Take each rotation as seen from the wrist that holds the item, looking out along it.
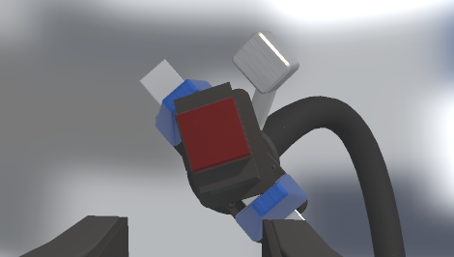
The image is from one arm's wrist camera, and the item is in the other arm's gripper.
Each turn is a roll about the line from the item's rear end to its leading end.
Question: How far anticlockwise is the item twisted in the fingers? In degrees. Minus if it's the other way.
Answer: 24
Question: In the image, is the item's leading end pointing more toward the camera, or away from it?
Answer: Toward
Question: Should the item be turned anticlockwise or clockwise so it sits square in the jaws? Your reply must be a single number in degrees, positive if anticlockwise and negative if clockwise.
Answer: -24
